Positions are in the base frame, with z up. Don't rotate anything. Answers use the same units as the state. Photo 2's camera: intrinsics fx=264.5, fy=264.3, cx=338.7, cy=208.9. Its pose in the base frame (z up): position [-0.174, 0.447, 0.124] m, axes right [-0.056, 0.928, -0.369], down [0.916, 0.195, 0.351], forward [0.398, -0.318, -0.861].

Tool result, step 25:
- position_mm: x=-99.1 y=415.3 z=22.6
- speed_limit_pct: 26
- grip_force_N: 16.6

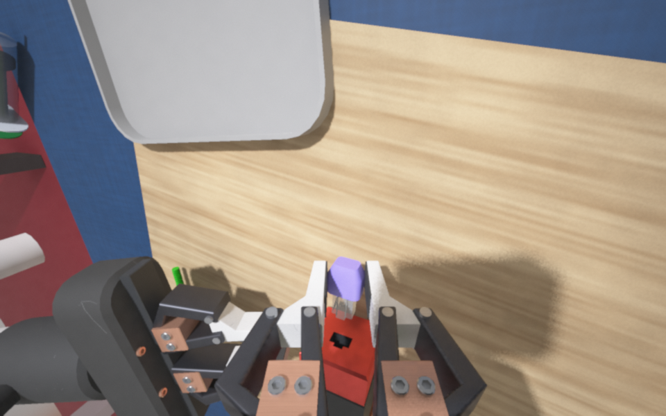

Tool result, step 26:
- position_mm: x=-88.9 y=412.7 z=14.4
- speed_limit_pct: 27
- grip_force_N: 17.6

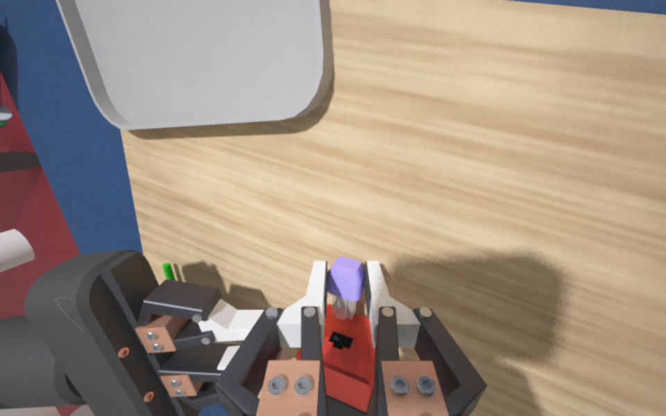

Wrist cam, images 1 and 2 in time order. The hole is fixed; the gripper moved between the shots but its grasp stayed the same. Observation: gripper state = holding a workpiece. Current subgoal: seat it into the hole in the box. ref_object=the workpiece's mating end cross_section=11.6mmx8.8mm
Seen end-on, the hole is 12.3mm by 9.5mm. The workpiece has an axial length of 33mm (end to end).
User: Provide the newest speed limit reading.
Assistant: 27%
